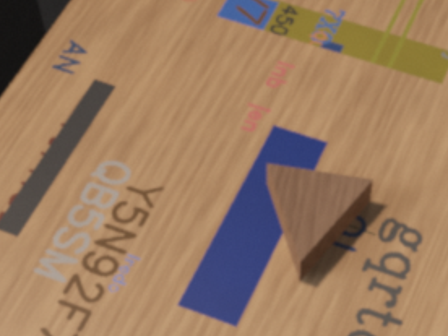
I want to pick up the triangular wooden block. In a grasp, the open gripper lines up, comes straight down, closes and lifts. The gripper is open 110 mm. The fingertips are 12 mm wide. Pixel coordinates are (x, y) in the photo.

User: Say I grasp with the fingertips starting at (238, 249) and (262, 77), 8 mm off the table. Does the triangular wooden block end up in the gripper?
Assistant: No.
